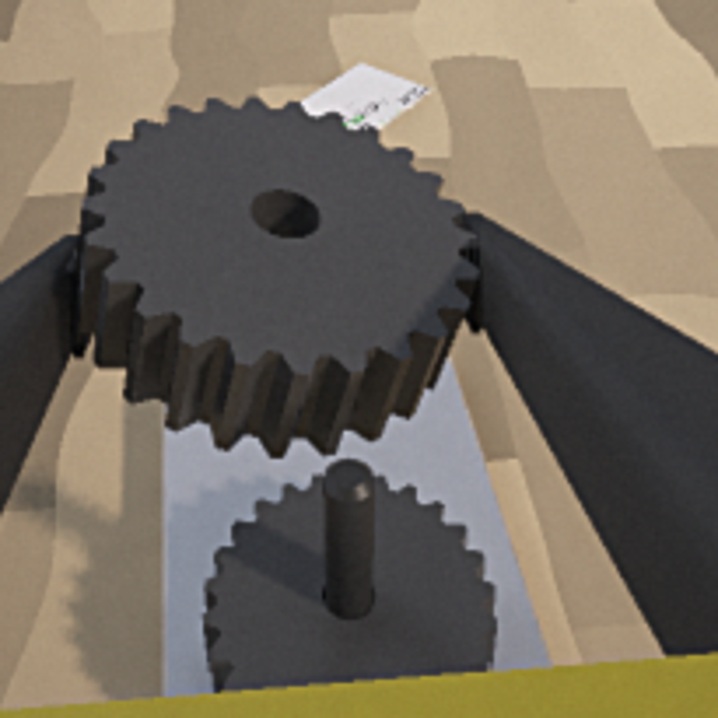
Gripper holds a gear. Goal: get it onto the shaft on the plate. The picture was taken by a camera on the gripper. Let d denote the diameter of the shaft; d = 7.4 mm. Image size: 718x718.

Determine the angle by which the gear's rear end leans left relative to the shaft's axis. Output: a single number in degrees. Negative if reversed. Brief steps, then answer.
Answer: Lower end at (265, 294)
10 mm back along its center line: (280, 233)
If it were straight, that would be at (261, 229)
The difference has a component of 19.0 px right
At about 8.7 px/mm, that's 19.0 / 8.7 = 2.2 mm
Its rear end leans asin(2.2 / 10) = 13° that way, so its lower end points left
So: -13
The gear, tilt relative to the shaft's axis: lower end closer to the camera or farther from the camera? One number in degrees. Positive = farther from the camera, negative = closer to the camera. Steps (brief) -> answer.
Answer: If it were straight, the gear would be seen about 48° from end-on
It's seen about 45° from end-on
Its rear end leans 48 - 45 = 3° closer to the camera, so its lower end points farther from the camera
So: 3
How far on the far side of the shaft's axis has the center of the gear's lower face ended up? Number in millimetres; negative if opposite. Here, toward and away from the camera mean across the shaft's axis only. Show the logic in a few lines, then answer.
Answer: Lower end at (265, 294), shaft at (348, 473)
Gap along the axis ≈ 35.8 mm
Pushed straight on, it lands at (276, 490)
Its miss has a component of 14.3 px closer to the camera
Scale that way ≈ 6.13 px/mm
Offset = 14.3 / 6.13 = 2.3 mm
So: -2.3
